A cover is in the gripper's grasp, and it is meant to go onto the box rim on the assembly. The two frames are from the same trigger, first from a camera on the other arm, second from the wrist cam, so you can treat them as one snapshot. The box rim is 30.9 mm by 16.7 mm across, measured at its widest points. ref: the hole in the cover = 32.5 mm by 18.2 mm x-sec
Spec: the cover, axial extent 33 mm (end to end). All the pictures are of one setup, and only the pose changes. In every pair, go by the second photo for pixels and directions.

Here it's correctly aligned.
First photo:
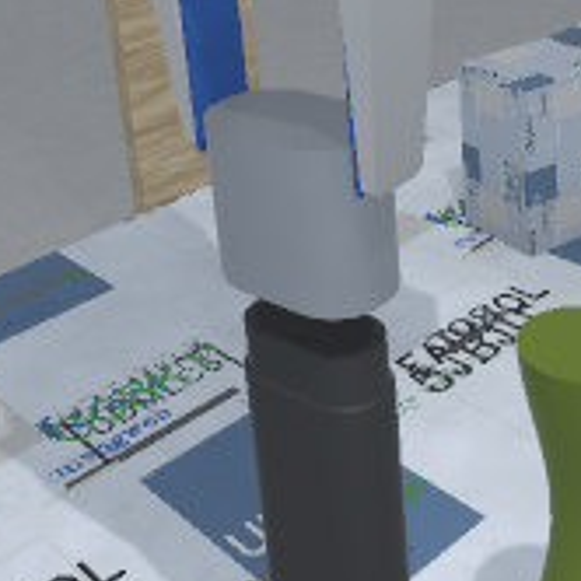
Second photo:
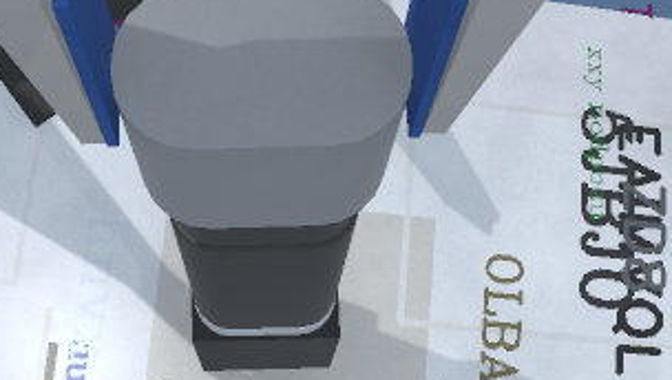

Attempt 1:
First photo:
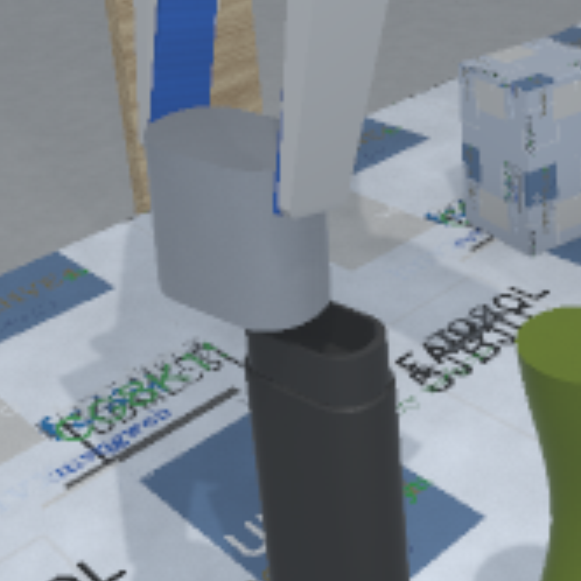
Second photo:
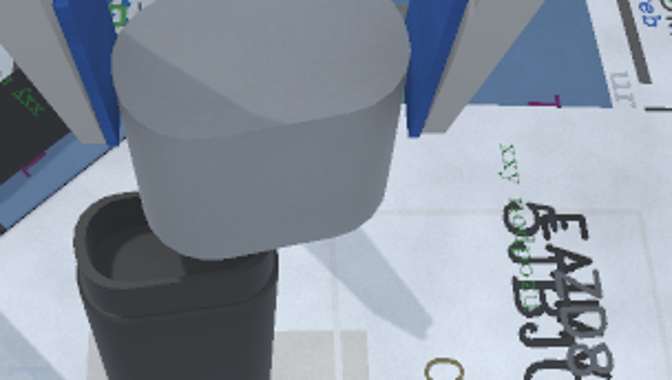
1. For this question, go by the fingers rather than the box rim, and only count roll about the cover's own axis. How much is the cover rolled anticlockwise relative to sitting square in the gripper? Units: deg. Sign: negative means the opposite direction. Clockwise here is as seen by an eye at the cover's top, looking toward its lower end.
10.5

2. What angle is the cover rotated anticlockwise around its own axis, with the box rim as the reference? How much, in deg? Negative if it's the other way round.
3.4

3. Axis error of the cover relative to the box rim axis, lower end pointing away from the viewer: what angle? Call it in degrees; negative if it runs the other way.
1.2

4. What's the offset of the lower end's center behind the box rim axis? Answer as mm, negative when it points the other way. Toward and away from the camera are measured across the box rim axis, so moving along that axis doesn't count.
5.5

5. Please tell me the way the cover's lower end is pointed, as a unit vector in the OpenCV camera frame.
[0.03, 0.42, 0.90]

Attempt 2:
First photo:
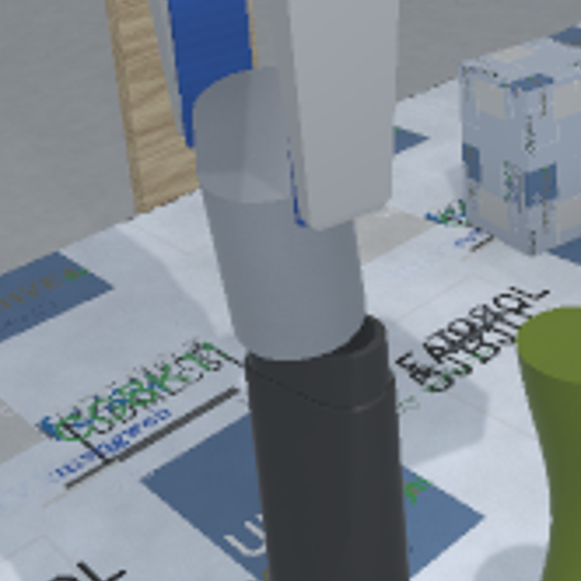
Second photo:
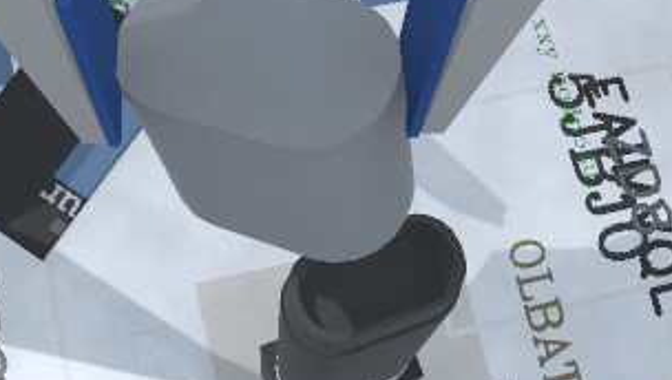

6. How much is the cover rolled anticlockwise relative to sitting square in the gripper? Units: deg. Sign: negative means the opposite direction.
-25.9

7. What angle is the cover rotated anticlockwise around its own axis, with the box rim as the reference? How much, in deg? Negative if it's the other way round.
-43.7

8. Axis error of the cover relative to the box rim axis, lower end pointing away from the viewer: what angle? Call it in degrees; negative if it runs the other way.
-6.6

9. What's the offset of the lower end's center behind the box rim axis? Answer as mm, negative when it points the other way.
6.9

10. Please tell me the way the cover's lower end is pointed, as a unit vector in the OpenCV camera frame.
[0.20, 0.39, 0.90]
